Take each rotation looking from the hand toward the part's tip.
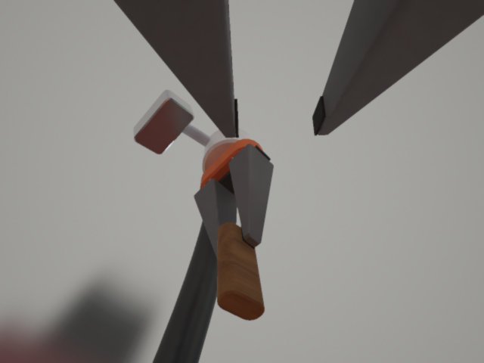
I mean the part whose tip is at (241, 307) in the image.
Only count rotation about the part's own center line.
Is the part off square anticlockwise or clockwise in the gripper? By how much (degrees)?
7 deg clockwise
